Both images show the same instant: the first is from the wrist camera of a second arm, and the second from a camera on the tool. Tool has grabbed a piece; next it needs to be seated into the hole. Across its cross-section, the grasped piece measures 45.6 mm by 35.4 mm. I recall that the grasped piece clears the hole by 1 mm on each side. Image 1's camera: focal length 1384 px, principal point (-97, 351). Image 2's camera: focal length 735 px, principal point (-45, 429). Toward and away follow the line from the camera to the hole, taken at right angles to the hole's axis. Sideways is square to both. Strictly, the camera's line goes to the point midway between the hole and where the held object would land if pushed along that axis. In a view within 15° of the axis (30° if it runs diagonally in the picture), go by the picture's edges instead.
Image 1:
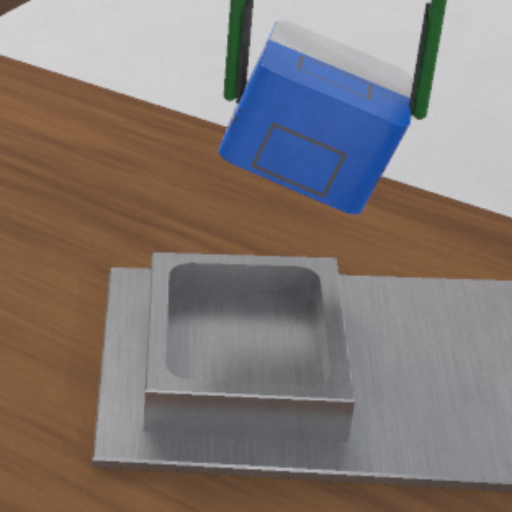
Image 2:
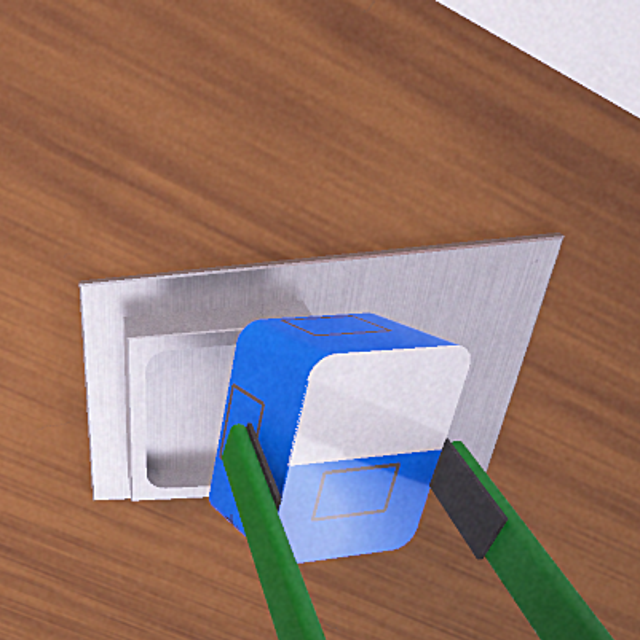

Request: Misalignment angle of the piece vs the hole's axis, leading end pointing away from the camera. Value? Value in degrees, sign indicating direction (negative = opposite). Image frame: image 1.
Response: -10
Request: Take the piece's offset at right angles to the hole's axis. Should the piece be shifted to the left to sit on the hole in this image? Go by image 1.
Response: Yes
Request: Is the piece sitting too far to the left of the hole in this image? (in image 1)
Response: No
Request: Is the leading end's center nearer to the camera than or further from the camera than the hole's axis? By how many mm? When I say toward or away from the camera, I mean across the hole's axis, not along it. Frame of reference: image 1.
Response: Further, 24 mm
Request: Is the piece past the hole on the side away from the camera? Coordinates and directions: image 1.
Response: Yes
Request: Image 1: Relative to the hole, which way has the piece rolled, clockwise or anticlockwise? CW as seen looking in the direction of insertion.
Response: Clockwise
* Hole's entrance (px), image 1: (245, 320)
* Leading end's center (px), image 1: (295, 155)
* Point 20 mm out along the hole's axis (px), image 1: (252, 252)
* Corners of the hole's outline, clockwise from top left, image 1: (169, 262), (319, 266), (332, 386), (165, 378)
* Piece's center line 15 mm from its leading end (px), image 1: (324, 100)
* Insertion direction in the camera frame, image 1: [0.08, 0.78, 0.61]
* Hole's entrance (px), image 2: (214, 420)
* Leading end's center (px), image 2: (292, 414)
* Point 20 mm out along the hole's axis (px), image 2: (229, 465)
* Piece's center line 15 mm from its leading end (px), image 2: (339, 443)
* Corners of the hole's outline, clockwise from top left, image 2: (145, 352), (295, 339), (277, 482), (146, 489)
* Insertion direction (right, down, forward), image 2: [0.10, -0.58, 0.81]
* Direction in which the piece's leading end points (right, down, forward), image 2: [-0.23, -0.41, 0.88]
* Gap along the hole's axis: 32 mm
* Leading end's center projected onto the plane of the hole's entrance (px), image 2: (258, 344)
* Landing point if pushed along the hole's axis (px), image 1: (283, 266)
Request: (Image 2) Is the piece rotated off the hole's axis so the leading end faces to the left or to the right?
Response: Left
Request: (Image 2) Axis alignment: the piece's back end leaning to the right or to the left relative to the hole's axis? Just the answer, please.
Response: Right
